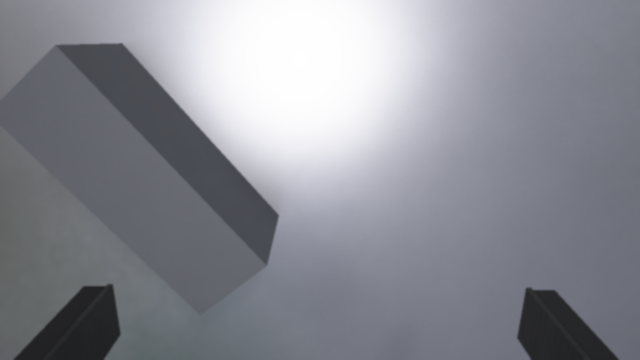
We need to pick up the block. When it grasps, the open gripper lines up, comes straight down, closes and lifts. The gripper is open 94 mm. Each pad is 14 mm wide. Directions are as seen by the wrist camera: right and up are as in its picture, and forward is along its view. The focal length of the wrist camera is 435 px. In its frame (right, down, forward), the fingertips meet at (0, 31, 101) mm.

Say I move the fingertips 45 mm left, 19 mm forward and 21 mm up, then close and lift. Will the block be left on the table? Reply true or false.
true

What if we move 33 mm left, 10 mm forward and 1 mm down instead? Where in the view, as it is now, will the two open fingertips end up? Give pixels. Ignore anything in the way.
(6, 303) and (375, 307)
